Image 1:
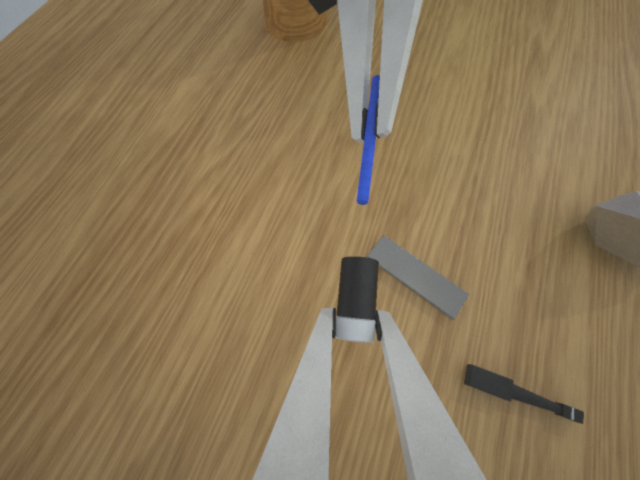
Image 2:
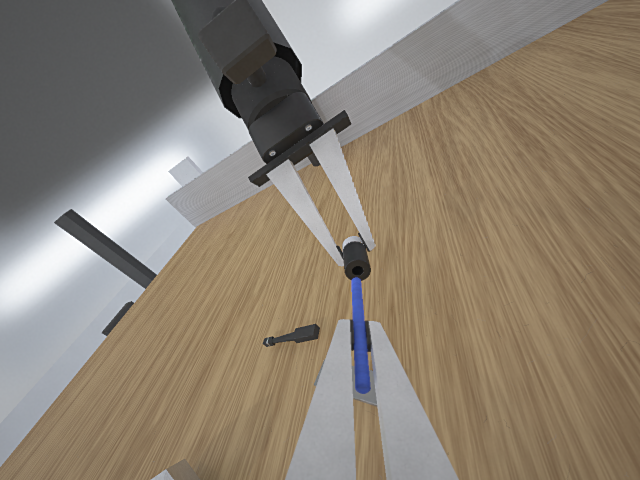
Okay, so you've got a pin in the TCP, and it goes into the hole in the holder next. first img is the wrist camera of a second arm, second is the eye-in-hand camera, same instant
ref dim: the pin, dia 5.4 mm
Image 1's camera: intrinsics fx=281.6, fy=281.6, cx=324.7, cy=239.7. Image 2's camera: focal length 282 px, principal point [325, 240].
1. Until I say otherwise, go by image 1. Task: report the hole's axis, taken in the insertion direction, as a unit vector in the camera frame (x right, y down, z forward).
[-0.10, 0.97, -0.24]
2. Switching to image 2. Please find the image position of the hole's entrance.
[357, 270]
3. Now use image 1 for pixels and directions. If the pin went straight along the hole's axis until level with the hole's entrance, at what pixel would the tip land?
[358, 255]
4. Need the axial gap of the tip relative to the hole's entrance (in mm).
24.2 mm
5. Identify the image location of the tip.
[362, 203]
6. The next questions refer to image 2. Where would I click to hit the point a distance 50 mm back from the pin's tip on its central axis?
[360, 352]
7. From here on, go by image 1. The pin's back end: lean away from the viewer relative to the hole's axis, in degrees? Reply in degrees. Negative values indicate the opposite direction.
-1
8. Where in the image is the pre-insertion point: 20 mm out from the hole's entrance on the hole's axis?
[363, 219]
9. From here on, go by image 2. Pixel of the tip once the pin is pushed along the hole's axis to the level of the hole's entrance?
[352, 259]
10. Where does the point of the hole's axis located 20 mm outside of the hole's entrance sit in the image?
[360, 289]
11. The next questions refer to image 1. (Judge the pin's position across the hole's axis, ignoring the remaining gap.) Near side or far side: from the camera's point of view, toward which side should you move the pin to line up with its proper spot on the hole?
Far side
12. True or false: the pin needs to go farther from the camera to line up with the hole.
True
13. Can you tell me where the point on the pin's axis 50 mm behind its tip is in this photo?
[374, 107]
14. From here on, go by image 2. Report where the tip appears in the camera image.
[356, 280]
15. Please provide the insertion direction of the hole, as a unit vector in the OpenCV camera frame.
[0.01, -0.45, 0.90]
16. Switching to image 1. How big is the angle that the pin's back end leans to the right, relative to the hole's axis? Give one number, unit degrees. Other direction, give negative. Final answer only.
2
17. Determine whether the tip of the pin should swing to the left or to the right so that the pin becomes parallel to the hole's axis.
Right
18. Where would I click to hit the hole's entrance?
[360, 260]
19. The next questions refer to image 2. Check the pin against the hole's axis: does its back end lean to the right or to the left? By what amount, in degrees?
Left, 3°
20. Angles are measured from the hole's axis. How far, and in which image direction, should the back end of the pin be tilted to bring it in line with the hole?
3° to the right
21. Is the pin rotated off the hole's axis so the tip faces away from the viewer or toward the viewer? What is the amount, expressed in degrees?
Away, 1°
